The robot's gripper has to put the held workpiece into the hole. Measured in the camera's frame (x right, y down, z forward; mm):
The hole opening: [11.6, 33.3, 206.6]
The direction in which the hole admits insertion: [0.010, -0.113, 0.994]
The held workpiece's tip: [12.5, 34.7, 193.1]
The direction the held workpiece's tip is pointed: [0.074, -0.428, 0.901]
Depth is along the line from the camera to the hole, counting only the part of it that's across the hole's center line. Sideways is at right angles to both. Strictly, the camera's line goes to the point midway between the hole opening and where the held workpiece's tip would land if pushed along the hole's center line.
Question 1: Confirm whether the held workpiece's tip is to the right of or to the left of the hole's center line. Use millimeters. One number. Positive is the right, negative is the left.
1.0
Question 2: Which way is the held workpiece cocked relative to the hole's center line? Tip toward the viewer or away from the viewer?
Toward
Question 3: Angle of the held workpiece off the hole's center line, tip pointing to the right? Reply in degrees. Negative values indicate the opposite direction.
7.0
